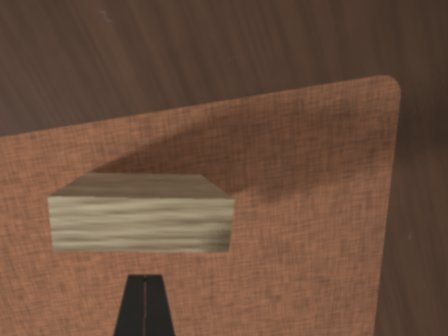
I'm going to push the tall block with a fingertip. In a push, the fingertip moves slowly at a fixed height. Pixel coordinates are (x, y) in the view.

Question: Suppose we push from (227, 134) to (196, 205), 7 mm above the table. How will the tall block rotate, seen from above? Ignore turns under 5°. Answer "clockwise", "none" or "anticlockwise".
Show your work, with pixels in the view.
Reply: In the view, it goes mostly down.
The center of mass is at (143, 204). Projected to the push's height, it's at (143, 193).
The push's line passes right of the center of mass.
Pushing down, right of the center of mass, turns it clockwise.
Answer: clockwise
